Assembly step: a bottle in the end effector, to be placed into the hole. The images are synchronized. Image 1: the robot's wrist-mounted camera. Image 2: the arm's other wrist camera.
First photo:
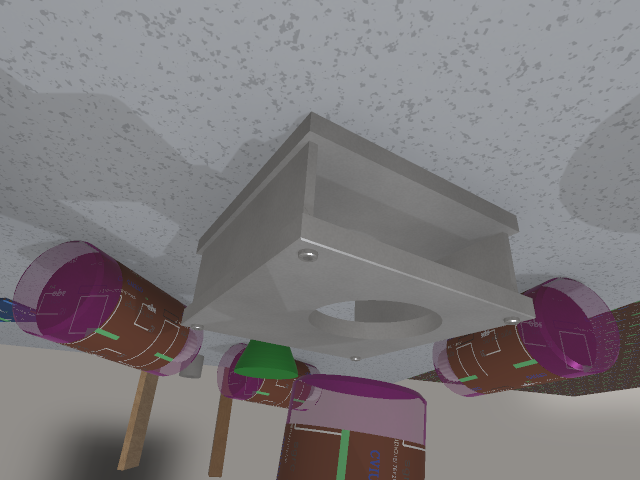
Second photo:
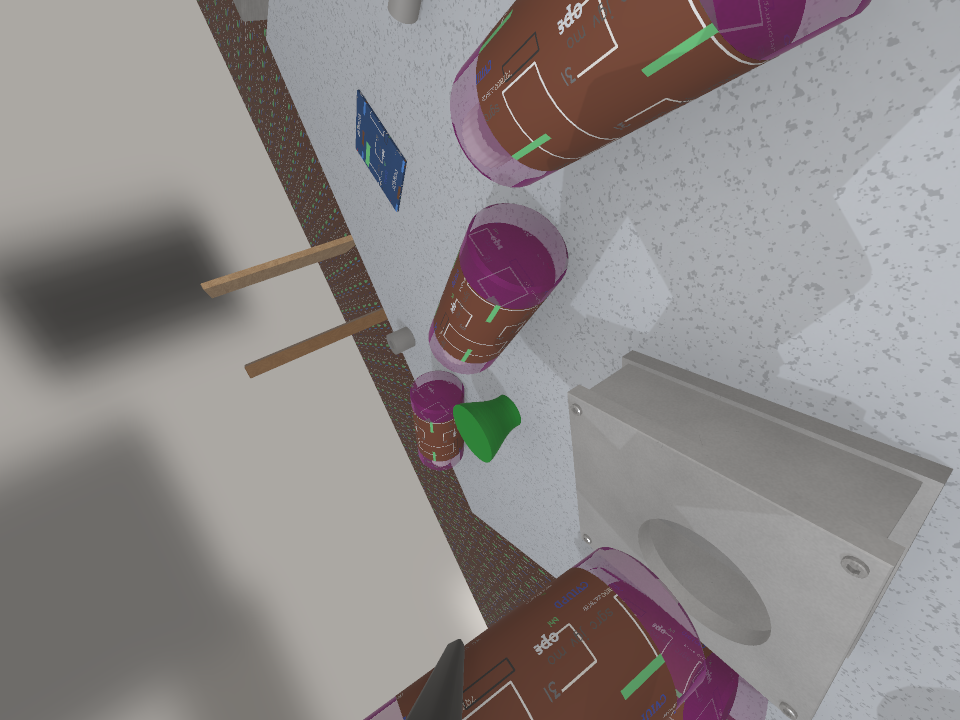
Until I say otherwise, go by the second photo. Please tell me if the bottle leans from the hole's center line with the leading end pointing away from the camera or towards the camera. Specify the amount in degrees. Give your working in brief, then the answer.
If it were straight, the bottle would be seen about 67° from end-on
It's seen about 64° from end-on
Its tail end leans 67 - 64 = 3° towards the camera, so its leading end points away from the camera
Answer: away, 3 degrees

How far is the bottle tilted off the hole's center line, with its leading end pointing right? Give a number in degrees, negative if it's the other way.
4

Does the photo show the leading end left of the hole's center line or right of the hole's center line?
left

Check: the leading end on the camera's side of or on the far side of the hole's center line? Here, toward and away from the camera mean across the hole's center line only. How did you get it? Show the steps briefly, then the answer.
The second photo: leading end at [645, 608], hole at [696, 579]
The first photo: leading end at [359, 387], hole at [374, 322]
Let g be the gap along the axis, d the offset away from the second photo's camera, and s the offset to the right in the second photo
s ≈ -5.0 mm
In the second photo it looks 19.3 mm out along the axis: 0.87 g + 0.49 d + 0.01 s = 19.3
In the first photo it looks -5.4 mm across the axis (right is positive): 0.57 d + 0.82 s = -5.4
Solving: g = 23.5 mm, d = -2.3 mm
Answer: camera's side
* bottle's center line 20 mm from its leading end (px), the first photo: [352, 450]
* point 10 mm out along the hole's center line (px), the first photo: [374, 349]
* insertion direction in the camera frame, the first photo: [0.05, -0.89, 0.46]
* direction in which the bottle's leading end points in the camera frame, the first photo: [0.15, -0.88, 0.45]
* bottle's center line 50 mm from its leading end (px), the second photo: [529, 709]
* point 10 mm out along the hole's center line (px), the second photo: [679, 597]
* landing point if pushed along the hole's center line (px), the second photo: [685, 565]
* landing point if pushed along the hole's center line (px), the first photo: [359, 323]
